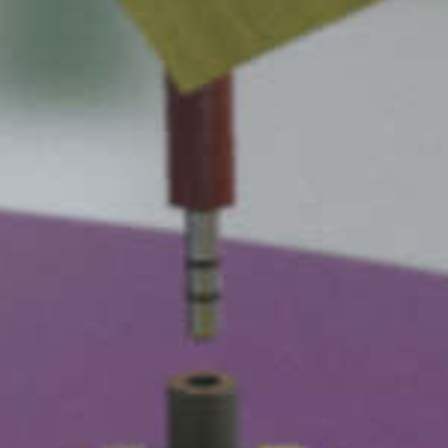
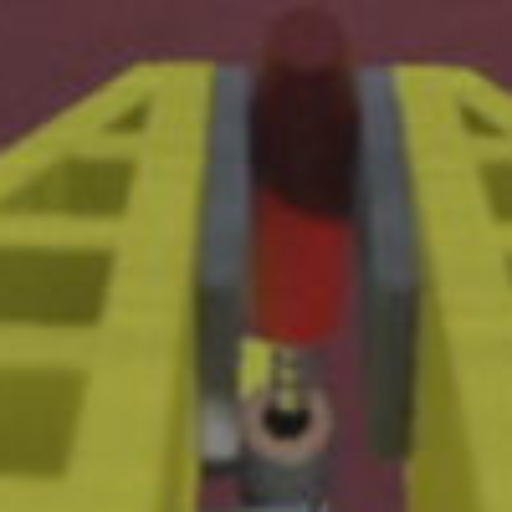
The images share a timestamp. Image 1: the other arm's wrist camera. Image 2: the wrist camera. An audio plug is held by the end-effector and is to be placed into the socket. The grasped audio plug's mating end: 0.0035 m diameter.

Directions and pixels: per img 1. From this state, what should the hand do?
It's lined up and straight, so push it straight in.
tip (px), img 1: [203, 337]
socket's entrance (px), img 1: [202, 381]
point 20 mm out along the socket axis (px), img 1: [200, 192]
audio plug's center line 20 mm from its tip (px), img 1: [200, 144]
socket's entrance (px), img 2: [286, 418]
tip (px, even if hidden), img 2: [290, 393]
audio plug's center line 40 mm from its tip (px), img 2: [304, 92]
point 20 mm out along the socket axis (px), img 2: [291, 295]
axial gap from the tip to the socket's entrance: 5 mm
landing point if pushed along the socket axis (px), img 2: [289, 419]
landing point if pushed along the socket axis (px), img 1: [204, 380]
